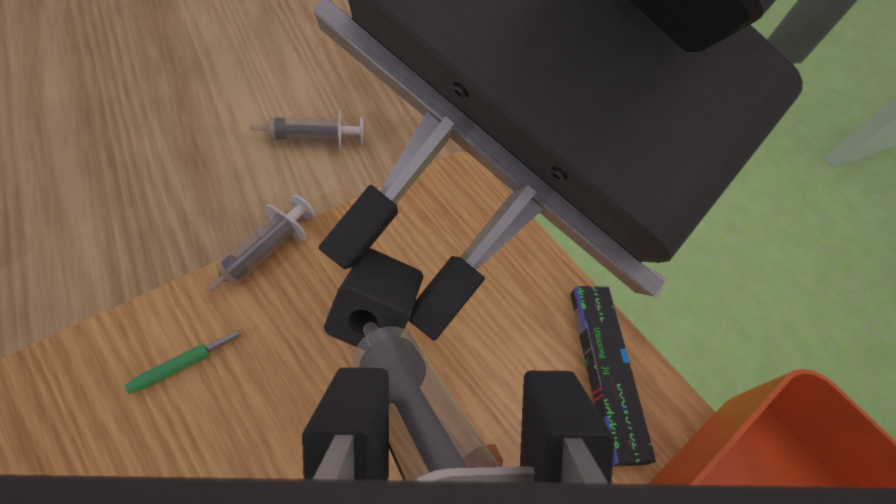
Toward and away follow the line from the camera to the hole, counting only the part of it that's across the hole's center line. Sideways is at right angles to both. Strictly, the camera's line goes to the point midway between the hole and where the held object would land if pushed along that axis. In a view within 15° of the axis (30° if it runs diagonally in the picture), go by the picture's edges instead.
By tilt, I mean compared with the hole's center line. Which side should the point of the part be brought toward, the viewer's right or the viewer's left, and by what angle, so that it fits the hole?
The viewer's right, 28°
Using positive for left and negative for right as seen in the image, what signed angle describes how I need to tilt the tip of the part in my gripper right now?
-28°
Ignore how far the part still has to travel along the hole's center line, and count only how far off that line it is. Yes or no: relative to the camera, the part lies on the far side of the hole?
No
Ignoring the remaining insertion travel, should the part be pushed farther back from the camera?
Yes.
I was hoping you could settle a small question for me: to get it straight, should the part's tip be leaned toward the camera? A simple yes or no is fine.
Yes
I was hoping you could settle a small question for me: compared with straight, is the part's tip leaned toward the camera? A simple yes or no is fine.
No
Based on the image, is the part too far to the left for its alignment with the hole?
No
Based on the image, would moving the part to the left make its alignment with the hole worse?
No
